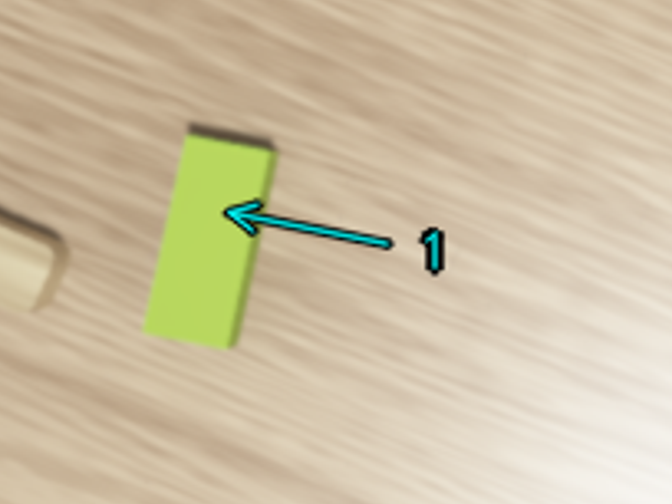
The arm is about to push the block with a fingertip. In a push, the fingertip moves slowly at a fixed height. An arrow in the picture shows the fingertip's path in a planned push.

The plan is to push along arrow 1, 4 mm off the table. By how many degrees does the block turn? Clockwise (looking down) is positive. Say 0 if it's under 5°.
-30
